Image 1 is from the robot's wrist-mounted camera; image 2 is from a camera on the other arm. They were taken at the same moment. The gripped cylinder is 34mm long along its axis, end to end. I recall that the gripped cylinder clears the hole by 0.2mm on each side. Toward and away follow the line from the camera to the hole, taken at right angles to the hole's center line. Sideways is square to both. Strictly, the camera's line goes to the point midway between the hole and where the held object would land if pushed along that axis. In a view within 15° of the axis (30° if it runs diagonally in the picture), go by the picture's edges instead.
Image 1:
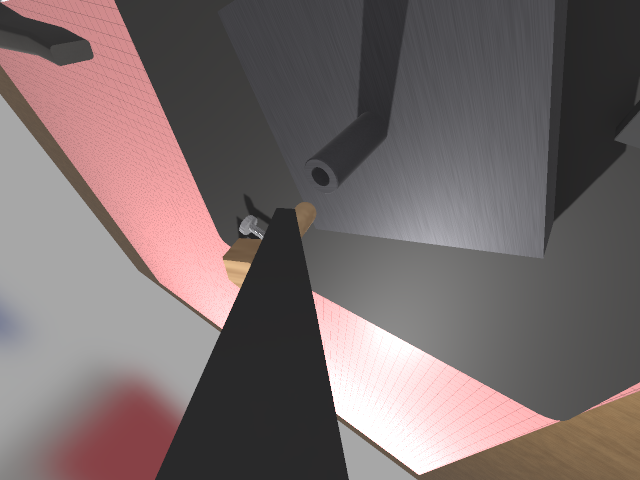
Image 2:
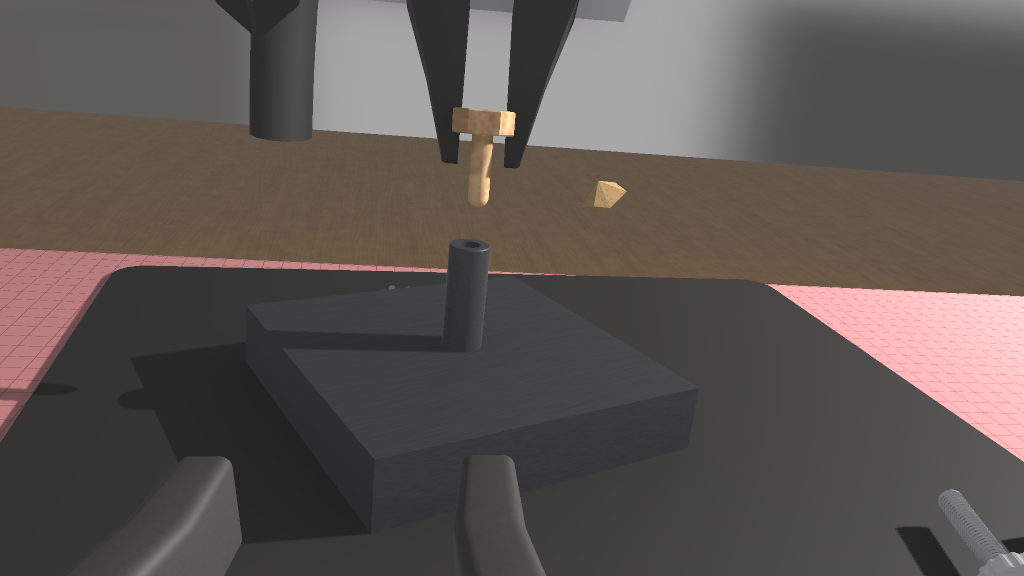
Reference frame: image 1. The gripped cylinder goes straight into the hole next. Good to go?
Not yet. Swing the gripped cylinder's rear end 6.5° up in the image and 4.4° farther from the camera, pivoting on its tip. Shift the gripped cylinder 4.9 mm up in the image and 0.8 mm farther from the camera. Then push it straight in.
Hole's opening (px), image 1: [320, 176]
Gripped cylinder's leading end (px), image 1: [310, 206]
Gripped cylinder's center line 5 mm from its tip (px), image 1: [303, 215]
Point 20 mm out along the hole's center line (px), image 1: [286, 209]
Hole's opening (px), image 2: [470, 244]
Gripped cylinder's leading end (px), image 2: [477, 207]
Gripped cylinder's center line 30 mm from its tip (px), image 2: [483, 122]
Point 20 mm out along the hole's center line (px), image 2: [474, 189]
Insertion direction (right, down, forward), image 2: [-0.10, 0.94, 0.33]
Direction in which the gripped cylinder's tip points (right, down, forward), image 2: [-0.08, 0.98, 0.20]
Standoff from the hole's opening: 12.8 mm
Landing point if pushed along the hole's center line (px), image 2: [474, 241]
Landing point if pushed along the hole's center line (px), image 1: [330, 185]
